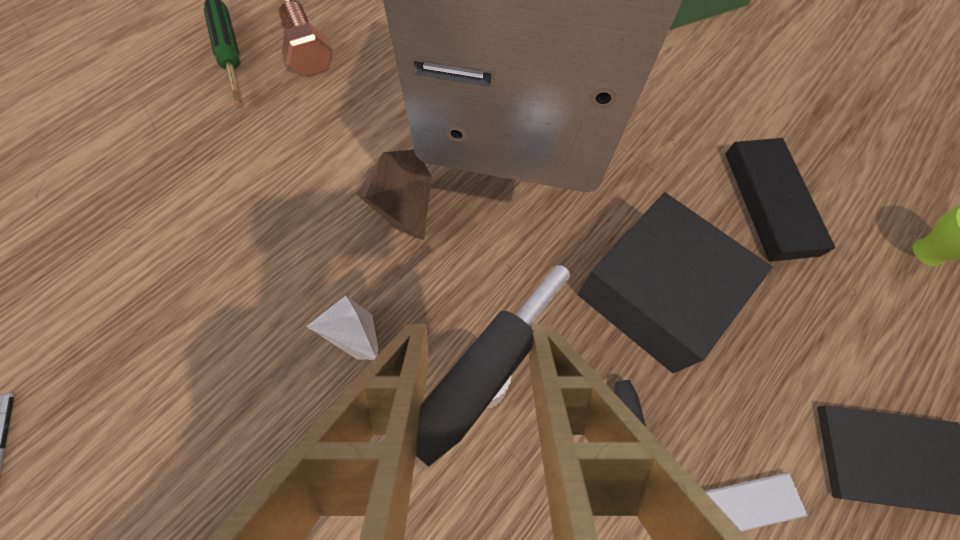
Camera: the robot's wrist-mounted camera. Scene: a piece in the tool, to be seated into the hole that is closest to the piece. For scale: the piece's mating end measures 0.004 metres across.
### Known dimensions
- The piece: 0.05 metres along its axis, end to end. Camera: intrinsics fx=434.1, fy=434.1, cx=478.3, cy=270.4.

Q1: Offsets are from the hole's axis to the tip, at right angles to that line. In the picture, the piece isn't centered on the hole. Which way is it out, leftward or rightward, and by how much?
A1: Leftward, 3.5 mm

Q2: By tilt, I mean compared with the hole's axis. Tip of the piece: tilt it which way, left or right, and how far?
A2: 25° to the left

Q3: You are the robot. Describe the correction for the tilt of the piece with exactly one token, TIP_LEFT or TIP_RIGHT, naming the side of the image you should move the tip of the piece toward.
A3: TIP_LEFT

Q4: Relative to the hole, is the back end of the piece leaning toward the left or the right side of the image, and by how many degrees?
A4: Toward the left side, 25 degrees

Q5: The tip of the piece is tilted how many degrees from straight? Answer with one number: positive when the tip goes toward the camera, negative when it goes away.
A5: -10°

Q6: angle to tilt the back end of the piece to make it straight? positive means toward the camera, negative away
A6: -10°

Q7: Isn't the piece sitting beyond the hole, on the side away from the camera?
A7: No

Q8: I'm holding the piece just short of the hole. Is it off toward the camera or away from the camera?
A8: It's off toward the camera.

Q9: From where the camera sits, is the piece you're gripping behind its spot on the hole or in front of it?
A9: In front
